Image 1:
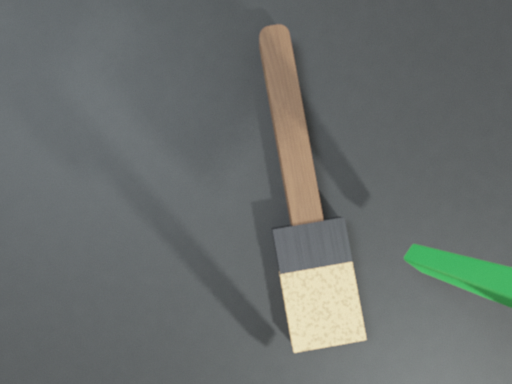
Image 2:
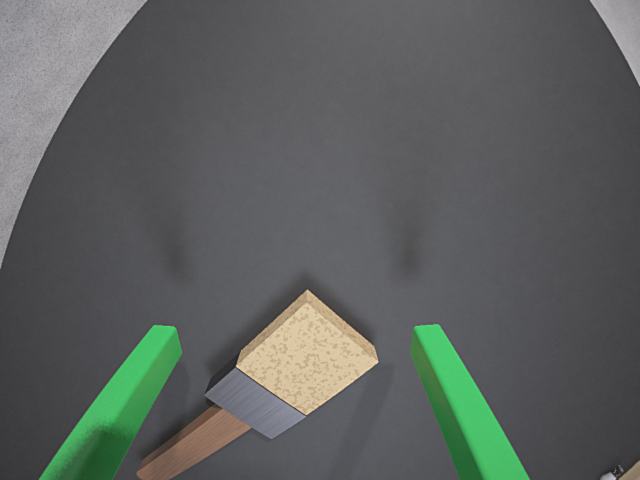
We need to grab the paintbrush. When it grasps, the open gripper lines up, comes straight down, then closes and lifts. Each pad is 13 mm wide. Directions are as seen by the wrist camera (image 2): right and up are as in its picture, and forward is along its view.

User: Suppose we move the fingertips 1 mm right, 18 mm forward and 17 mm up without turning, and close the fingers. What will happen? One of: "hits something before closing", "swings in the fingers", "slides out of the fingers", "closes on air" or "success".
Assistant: slides out of the fingers

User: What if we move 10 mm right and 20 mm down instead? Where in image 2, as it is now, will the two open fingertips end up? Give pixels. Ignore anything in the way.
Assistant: (209, 390) and (433, 387)

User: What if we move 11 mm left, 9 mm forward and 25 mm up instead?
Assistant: (161, 271) and (379, 269)

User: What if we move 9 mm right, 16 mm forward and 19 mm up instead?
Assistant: (213, 286) and (424, 283)

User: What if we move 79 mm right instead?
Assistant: (392, 345) and (573, 322)
